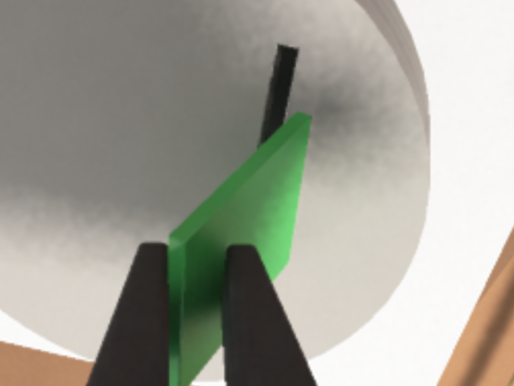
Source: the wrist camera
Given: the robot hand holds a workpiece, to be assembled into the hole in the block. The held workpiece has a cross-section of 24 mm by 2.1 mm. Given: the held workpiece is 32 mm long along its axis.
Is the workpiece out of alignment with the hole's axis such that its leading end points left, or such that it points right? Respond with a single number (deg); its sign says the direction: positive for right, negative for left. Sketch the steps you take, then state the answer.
Leading end at (293, 191)
30 mm back along its center line: (182, 314)
If it were straight, that would be at (260, 340)
The difference has a component of 81.4 px left
At about 8.81 px/mm, that's 81.4 / 8.81 = 9.2 mm
Its back end leans asin(9.2 / 30) = 18° that way, so its leading end points right
Answer: +18

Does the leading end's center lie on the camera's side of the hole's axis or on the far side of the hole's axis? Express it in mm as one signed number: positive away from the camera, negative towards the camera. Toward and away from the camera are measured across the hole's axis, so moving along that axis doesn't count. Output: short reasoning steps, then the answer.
Leading end at (293, 191), hole at (271, 134)
Gap along the axis ≈ 1.8 mm
Pushed straight in, it lands at (294, 184)
Its miss has a component of 42.9 px away from the camera
Scale that way ≈ 6.33 px/mm
Offset = 42.9 / 6.33 = 6.8 mm
Answer: +6.8

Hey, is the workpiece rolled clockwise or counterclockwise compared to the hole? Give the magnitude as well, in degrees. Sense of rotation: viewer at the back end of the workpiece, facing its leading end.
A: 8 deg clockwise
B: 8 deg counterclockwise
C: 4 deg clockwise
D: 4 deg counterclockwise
D

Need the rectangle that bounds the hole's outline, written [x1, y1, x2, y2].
[247, 44, 298, 210]

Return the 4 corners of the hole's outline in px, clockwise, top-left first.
(277, 44), (298, 49), (265, 210), (247, 206)

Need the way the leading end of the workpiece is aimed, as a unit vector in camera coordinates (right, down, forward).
[0.48, -0.59, 0.65]

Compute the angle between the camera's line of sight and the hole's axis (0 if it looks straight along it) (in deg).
31 deg

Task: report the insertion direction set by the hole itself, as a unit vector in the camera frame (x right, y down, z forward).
[0.18, -0.69, 0.71]

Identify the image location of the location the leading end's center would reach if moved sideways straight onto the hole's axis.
(269, 140)

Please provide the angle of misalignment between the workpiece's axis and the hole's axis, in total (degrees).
18 deg
